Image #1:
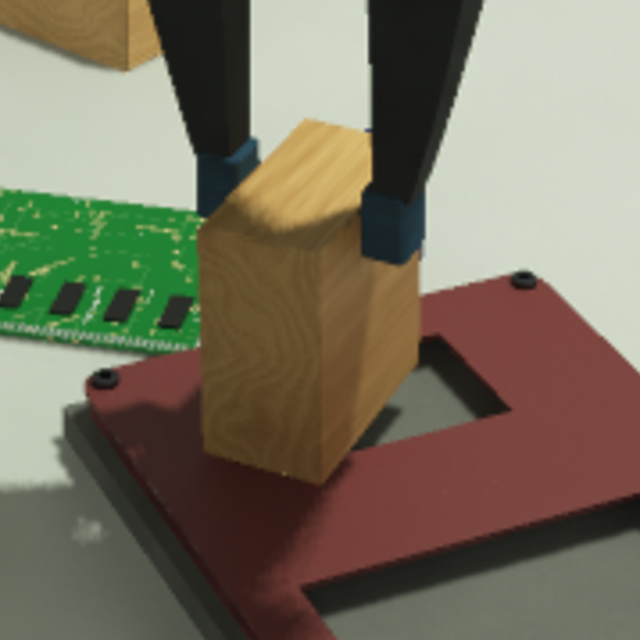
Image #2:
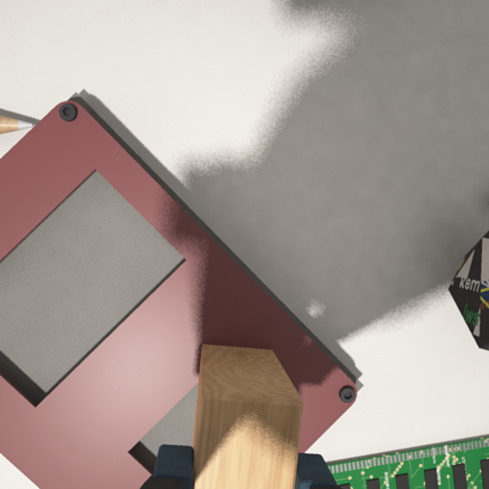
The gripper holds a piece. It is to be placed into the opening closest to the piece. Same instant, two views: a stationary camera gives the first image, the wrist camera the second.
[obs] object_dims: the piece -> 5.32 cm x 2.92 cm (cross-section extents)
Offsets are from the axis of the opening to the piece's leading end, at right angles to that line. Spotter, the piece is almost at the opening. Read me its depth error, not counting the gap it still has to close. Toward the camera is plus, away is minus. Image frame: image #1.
+5.7 mm

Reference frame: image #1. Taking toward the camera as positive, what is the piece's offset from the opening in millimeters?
5.7 mm

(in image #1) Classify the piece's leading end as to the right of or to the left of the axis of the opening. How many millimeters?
left, 10.4 mm

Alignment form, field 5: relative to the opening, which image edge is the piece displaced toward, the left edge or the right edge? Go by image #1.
Left edge

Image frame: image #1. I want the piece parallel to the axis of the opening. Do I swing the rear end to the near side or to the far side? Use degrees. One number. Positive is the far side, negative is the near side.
1

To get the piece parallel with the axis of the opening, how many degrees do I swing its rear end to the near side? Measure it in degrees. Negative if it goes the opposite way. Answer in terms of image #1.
-1

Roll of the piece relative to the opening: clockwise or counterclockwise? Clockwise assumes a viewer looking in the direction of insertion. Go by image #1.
counterclockwise

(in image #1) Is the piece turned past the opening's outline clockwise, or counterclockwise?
counterclockwise

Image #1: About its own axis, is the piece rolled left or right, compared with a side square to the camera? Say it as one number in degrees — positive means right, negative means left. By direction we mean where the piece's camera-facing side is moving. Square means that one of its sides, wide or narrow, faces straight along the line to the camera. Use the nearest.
-26

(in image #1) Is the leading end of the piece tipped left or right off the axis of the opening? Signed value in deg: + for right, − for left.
1

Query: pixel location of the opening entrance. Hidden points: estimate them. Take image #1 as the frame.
(359, 400)

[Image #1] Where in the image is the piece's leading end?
(313, 408)

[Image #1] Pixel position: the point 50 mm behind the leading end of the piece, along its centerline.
(312, 221)

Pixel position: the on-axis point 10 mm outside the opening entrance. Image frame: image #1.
(360, 363)

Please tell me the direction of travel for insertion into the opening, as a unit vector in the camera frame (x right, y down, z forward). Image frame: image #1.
[-0.01, 0.89, 0.46]

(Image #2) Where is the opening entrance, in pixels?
(211, 429)

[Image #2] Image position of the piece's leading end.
(230, 410)

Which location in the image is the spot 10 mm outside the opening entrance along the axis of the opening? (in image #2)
(211, 441)

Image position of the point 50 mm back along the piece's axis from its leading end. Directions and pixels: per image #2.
(240, 475)

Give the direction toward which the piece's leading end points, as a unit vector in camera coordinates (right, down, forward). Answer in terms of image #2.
[-0.09, -0.02, 1.00]

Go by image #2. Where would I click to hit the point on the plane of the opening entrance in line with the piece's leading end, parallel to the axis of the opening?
(230, 409)

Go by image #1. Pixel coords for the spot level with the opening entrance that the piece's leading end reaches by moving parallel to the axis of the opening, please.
(313, 412)

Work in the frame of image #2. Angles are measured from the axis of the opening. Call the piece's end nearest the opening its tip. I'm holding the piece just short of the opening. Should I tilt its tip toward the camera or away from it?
Toward the camera.

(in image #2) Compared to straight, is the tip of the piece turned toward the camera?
No
